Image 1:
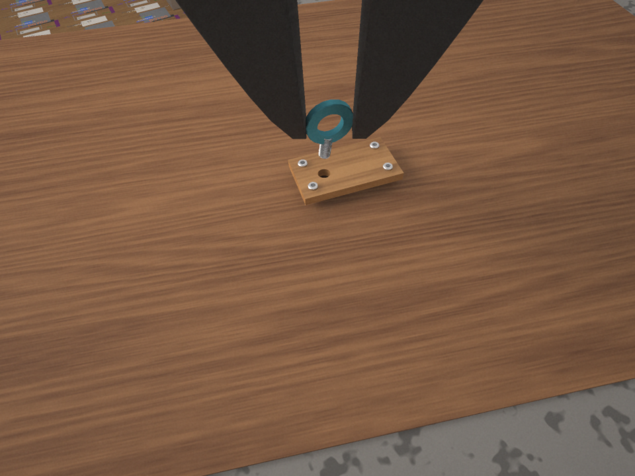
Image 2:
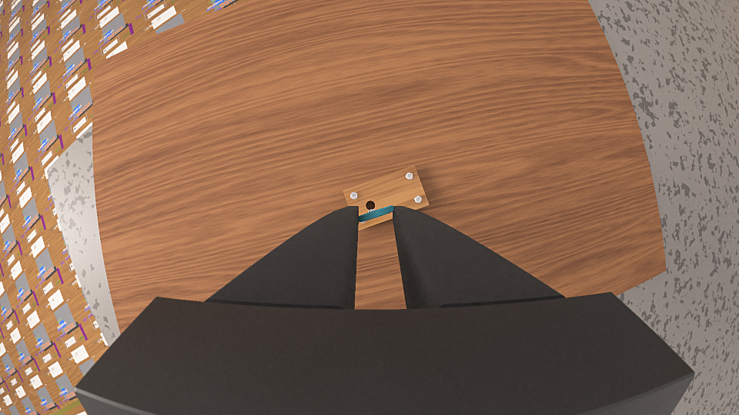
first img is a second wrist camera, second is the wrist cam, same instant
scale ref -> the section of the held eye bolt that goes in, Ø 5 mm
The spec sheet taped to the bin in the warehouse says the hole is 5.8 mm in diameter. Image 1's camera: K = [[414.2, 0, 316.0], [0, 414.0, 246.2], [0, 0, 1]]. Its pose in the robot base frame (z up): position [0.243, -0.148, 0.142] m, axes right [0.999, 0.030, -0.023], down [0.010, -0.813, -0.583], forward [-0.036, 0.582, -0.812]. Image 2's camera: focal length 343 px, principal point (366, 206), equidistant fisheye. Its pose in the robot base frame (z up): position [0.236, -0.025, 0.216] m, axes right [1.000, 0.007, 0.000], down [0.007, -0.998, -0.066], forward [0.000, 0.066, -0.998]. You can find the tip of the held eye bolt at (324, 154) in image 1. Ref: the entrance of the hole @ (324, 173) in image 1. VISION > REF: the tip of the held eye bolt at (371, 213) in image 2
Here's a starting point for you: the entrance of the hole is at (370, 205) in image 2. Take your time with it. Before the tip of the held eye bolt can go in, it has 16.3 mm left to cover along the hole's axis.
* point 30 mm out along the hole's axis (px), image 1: (323, 118)
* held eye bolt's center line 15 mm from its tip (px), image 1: (328, 126)
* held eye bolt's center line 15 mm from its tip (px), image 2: (375, 213)
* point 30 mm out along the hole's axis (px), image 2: (371, 201)
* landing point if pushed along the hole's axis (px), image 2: (371, 214)
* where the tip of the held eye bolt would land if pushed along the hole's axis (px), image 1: (324, 182)

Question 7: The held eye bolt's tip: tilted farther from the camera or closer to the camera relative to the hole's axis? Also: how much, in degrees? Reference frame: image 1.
3 degrees farther

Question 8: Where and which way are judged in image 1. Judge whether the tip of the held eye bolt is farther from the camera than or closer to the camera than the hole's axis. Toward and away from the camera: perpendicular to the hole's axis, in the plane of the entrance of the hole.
closer

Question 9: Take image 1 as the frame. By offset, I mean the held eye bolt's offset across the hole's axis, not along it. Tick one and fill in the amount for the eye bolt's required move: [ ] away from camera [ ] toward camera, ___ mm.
Away from camera, 6 mm

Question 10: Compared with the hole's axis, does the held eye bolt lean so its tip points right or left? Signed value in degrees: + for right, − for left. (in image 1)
-7

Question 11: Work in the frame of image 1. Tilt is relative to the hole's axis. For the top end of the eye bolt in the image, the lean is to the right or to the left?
right
